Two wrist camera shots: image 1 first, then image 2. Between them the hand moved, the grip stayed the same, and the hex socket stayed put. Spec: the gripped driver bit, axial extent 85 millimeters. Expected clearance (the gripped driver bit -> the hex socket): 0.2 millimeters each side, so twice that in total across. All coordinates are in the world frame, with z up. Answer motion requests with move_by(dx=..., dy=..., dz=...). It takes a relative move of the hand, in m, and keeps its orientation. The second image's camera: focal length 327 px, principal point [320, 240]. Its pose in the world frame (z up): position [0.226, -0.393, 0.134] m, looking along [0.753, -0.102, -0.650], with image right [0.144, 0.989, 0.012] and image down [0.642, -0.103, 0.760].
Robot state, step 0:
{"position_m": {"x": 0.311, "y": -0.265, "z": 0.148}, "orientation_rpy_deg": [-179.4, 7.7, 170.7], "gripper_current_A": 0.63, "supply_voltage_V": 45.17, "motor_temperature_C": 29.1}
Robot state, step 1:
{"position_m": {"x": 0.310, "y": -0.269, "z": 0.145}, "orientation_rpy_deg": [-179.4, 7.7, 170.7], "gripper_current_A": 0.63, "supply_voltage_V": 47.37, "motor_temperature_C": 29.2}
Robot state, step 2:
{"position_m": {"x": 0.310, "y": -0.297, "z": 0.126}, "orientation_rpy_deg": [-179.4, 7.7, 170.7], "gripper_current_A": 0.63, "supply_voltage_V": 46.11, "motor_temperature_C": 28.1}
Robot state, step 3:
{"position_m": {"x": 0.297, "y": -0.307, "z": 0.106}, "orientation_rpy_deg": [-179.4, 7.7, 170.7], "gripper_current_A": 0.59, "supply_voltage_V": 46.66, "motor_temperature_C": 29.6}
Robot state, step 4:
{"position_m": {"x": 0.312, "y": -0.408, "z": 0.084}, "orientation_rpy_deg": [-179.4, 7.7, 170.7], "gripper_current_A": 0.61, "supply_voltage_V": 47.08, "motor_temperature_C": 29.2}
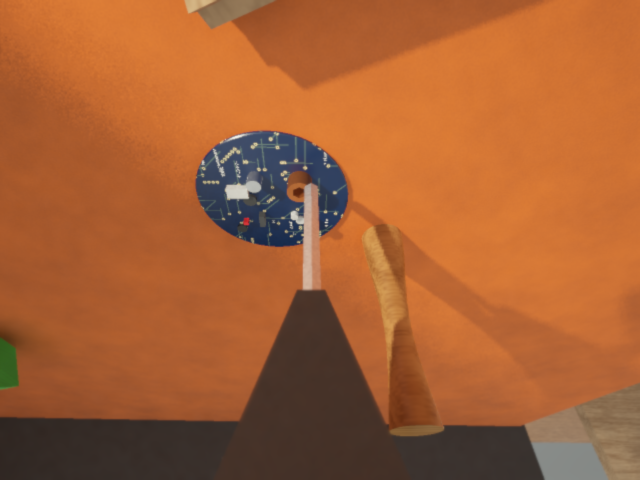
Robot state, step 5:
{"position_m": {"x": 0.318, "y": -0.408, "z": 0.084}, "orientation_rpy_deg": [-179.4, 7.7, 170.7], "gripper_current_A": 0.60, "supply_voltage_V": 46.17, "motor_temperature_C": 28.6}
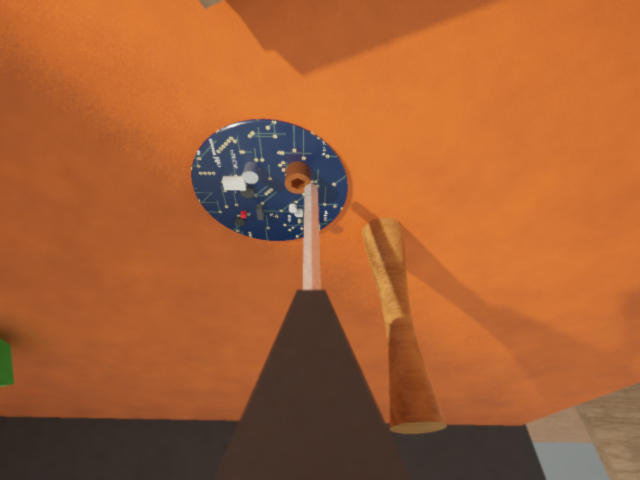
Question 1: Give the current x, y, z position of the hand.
{"x": 0.318, "y": -0.408, "z": 0.084}
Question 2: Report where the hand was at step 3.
{"x": 0.297, "y": -0.307, "z": 0.106}
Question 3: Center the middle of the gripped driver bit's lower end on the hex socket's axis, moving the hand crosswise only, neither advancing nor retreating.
move_by(dx=-0.001, dy=-0.006, dz=0.000)
